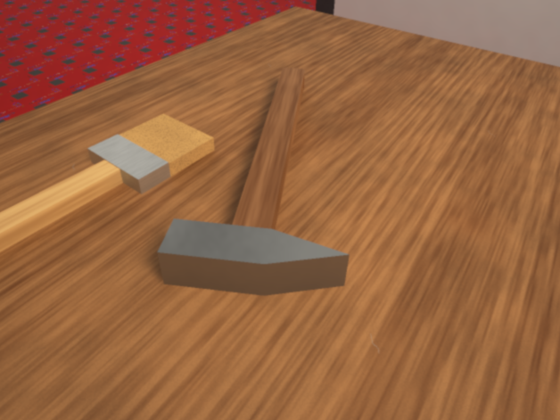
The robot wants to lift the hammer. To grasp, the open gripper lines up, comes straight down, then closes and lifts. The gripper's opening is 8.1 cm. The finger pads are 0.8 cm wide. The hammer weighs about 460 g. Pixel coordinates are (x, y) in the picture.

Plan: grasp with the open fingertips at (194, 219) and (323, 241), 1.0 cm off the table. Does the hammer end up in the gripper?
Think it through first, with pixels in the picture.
Way in: clear.
The fingers overlap it by 1.0 cm from their tips.
Width at the pads: 2.3 cm
Once gripped, the pads press on it about 5° from head-on.
Weight: about 460 g
Center of mass: (246, 236), 1.0 cm horizontally from the middle of where it's gripped
The pads can hold that.
Answer: Yes
